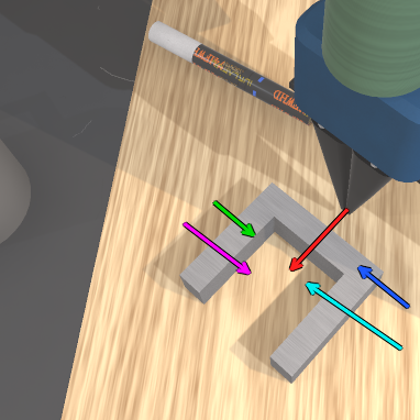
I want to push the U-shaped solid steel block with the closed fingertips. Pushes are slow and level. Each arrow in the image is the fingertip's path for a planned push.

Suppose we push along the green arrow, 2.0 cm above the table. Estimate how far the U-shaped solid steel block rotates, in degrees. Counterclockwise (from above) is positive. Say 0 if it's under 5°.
0
